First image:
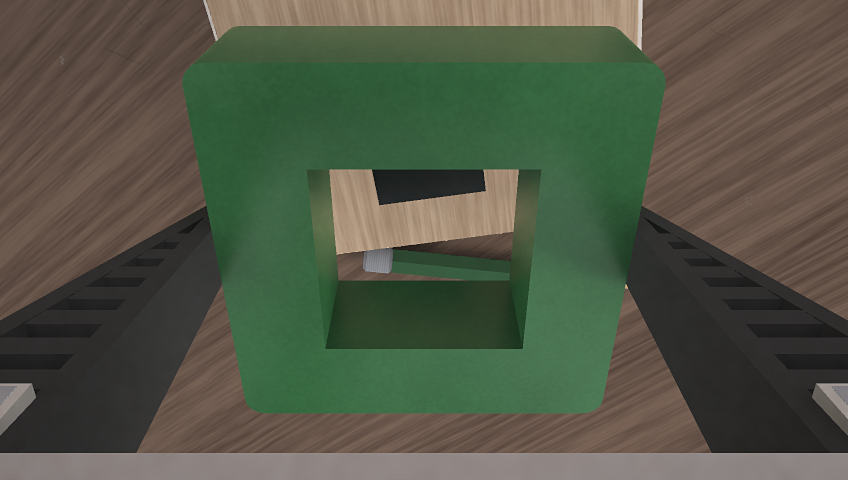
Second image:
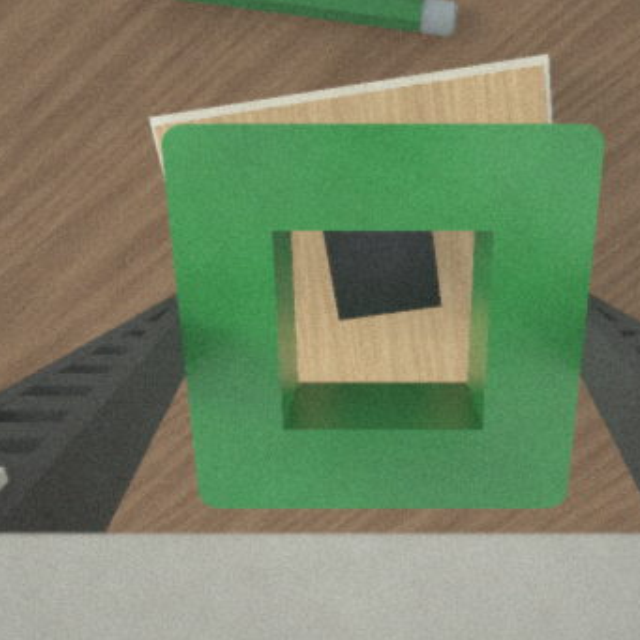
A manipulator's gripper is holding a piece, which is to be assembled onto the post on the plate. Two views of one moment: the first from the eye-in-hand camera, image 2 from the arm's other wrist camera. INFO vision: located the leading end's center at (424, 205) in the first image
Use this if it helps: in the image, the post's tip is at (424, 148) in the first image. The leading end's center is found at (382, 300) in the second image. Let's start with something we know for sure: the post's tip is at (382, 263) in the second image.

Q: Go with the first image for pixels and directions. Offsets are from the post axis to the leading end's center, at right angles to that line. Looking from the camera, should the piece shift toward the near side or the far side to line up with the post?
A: Far side
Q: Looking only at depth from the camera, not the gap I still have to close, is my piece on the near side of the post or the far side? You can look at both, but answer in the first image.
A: It's on the near side.
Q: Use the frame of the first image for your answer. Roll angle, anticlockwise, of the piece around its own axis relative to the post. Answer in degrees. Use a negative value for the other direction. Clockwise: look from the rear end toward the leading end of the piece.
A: -8
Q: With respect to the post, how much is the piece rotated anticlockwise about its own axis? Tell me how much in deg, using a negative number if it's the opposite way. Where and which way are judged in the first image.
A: -8
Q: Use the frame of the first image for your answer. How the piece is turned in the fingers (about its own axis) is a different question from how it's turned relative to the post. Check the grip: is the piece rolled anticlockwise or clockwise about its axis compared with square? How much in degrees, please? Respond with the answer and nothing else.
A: 0 deg
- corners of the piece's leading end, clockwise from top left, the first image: (219, 25), (628, 25), (577, 340), (270, 340)
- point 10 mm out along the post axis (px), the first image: (424, 168)
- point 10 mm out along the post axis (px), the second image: (382, 273)
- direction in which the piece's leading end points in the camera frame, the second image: [0.00, -0.32, 0.95]
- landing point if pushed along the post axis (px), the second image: (383, 267)
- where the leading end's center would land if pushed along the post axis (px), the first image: (423, 144)
